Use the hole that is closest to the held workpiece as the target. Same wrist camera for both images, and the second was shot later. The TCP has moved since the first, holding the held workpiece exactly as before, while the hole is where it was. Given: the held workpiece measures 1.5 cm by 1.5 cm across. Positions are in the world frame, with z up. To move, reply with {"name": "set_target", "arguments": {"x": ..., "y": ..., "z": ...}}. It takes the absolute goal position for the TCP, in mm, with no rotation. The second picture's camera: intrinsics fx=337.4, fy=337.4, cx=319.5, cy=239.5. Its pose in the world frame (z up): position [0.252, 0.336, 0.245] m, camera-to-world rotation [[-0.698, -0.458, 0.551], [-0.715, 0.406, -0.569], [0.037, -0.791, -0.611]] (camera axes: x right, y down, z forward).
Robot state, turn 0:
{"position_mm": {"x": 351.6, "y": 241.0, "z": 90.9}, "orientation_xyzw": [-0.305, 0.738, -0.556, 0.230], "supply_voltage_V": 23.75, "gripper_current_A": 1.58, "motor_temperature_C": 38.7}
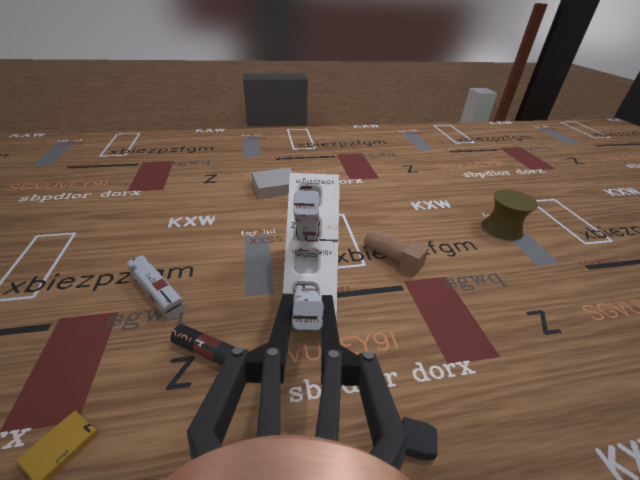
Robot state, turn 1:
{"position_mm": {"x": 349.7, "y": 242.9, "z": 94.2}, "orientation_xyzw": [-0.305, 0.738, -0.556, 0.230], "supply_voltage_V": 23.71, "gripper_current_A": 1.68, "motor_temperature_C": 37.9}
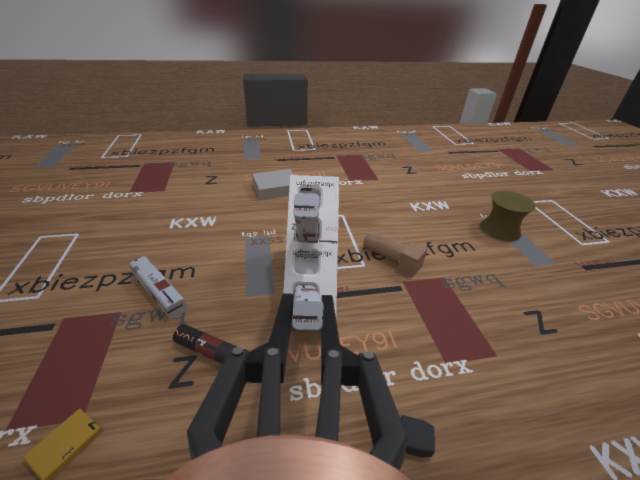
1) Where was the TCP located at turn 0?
{"x": 351.6, "y": 241.0, "z": 90.9}

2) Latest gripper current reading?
1.68 A

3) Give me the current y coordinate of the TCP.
242.9 mm
